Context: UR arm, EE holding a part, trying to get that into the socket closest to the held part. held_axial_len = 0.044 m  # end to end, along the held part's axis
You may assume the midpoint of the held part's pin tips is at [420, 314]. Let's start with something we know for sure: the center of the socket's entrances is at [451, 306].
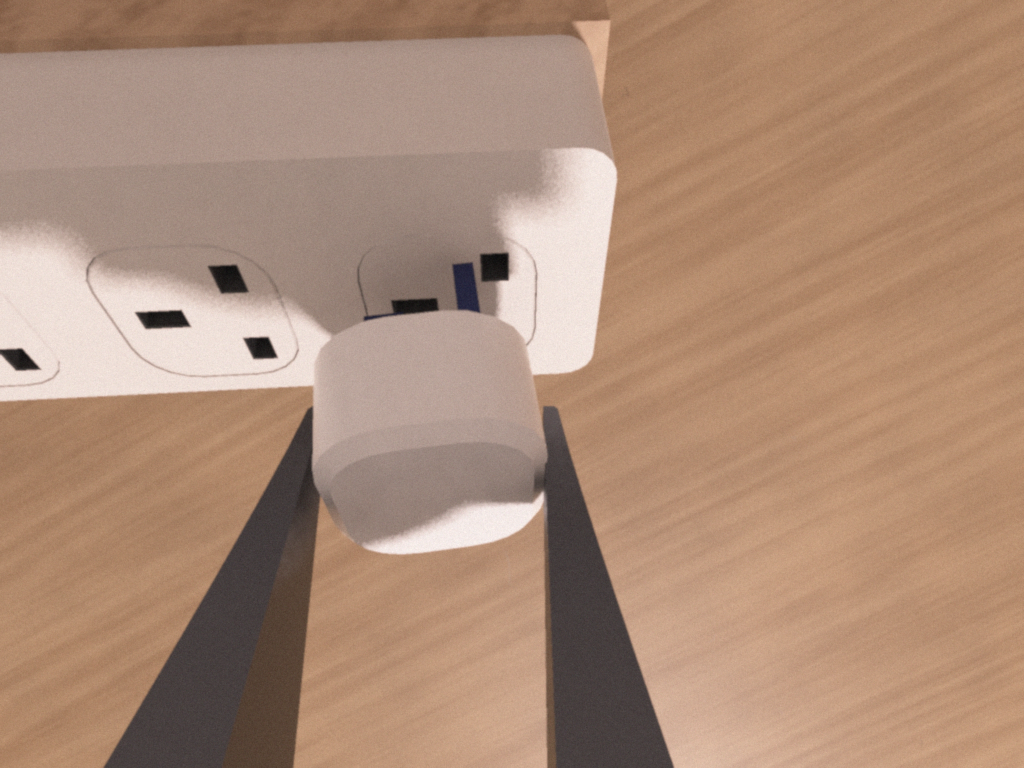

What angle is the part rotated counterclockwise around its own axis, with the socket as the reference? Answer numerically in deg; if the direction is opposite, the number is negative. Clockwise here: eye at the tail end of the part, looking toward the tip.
0.0

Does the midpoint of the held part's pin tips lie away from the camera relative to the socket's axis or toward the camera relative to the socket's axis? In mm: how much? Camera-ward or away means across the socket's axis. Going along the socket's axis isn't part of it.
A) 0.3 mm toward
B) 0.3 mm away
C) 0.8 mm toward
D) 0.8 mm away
C

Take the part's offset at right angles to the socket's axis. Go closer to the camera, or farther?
Farther.

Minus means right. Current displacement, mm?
6.3 mm

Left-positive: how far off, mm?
6.3 mm

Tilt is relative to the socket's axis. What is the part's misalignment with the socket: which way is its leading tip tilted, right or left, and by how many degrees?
Left, 4.7 degrees

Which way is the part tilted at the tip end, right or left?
Left

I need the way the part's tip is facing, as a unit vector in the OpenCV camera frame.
[-0.14, -0.82, 0.56]

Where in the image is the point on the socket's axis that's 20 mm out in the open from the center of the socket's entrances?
[452, 383]

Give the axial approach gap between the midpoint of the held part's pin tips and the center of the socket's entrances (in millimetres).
3.1 mm

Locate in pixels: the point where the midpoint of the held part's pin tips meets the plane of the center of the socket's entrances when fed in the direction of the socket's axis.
[421, 303]
